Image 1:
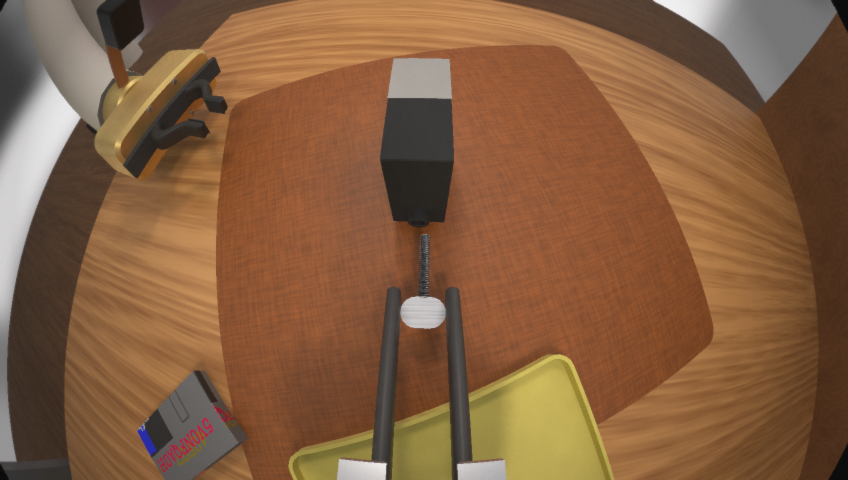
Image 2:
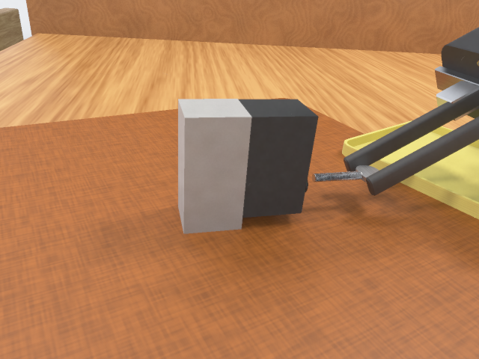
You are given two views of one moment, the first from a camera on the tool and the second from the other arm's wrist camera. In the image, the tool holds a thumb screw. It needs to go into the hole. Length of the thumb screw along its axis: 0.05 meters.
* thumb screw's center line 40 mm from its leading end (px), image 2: [366, 175]
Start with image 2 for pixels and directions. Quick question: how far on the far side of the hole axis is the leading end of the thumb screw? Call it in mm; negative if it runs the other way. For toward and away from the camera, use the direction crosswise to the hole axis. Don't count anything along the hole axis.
2.7
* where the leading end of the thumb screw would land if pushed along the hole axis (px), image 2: [302, 178]
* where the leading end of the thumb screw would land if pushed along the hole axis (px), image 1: [425, 222]
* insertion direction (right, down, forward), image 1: [0.03, -0.94, 0.35]
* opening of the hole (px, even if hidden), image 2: [304, 183]
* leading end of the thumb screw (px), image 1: [425, 235]
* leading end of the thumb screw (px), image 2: [313, 177]
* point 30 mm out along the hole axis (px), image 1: [416, 275]
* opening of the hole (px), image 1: [418, 223]
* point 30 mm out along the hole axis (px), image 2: [345, 181]
